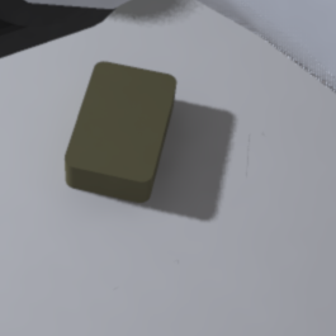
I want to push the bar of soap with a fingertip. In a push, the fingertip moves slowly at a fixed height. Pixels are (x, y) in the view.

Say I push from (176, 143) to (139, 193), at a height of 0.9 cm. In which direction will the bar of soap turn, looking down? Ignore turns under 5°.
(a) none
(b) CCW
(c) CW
c
